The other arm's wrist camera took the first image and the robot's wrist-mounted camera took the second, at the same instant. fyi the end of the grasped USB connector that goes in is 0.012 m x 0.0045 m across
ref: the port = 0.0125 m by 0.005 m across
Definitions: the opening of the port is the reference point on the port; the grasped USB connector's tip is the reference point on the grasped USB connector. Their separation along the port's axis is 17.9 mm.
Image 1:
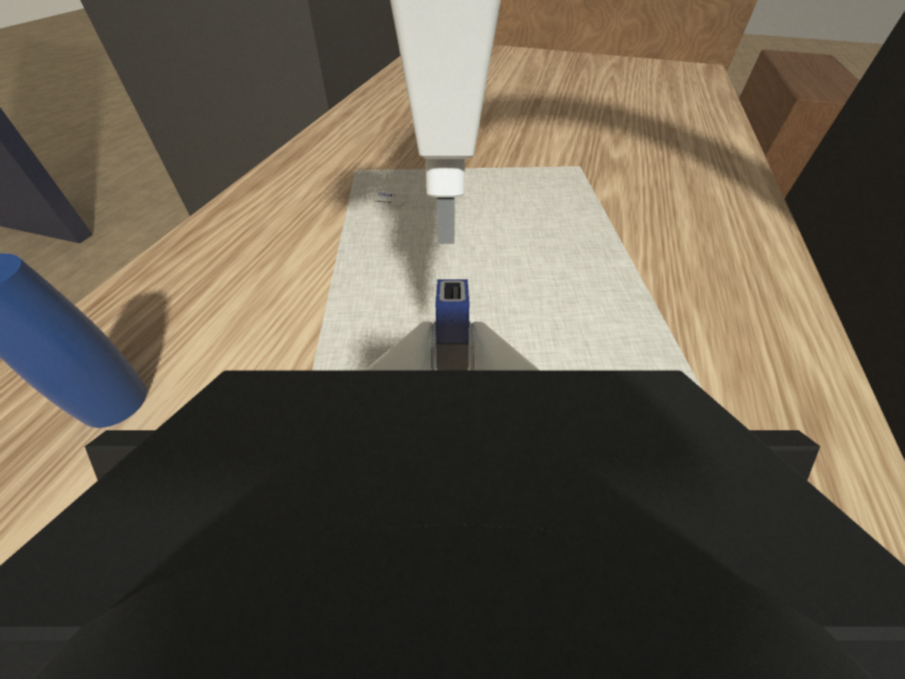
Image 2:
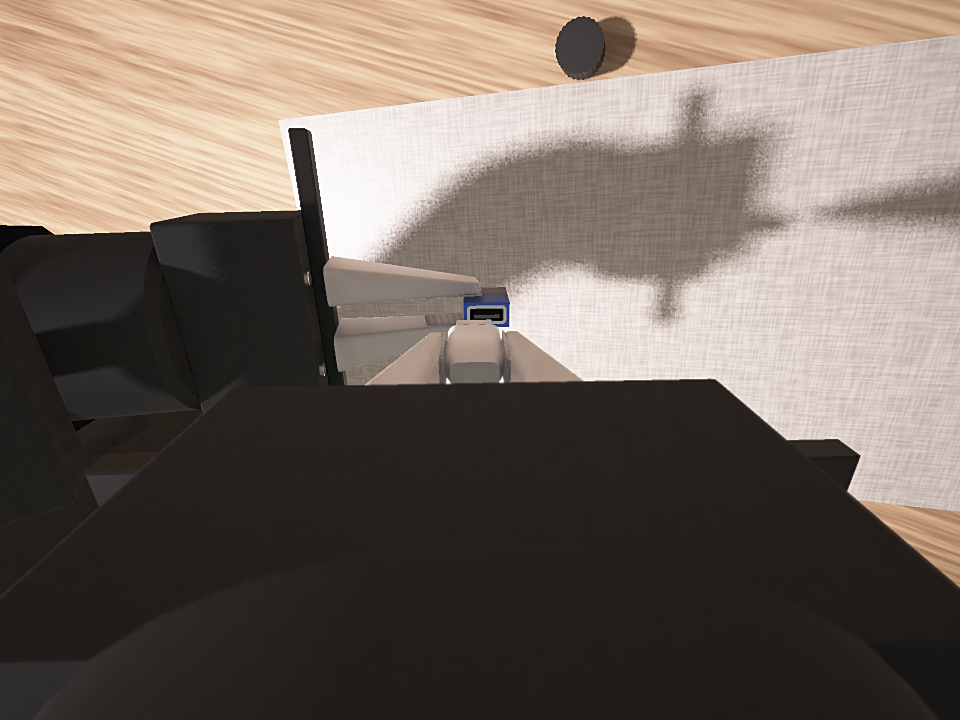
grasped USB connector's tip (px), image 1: [446, 236]
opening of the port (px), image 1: [452, 290]
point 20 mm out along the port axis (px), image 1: [452, 223]
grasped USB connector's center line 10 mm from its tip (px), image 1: [446, 198]
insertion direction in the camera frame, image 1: [0.00, 0.86, 0.51]
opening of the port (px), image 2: [486, 314]
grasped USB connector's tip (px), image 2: [474, 326]
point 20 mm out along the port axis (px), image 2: [488, 332]
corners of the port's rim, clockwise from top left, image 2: [469, 308], [503, 308], [503, 321], [470, 321]
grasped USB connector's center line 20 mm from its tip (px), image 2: [474, 347]
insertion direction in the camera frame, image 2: [-0.02, -0.39, 0.92]
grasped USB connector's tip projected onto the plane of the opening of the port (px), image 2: [473, 310]
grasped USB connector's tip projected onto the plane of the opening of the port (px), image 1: [446, 297]
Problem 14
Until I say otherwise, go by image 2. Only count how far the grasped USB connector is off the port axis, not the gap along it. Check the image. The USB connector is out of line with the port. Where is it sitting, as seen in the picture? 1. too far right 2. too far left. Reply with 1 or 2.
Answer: 2
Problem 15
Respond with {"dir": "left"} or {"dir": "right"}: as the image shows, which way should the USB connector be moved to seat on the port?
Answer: {"dir": "right"}
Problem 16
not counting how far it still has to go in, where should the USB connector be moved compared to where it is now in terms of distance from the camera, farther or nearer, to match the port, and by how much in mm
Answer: farther, 1.9 mm
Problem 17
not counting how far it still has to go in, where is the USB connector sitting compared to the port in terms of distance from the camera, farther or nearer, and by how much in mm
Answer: nearer, 1.9 mm
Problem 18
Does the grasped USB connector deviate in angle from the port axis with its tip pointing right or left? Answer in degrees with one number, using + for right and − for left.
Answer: 0
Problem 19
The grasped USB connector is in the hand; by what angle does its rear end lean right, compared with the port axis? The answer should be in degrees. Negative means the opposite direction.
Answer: 0
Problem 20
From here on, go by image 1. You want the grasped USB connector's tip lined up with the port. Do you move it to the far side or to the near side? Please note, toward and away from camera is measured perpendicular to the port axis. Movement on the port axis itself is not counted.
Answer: far side
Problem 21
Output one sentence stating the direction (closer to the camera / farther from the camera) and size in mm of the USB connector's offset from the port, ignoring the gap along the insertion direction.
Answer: The USB connector is 4.9 mm closer to the camera.
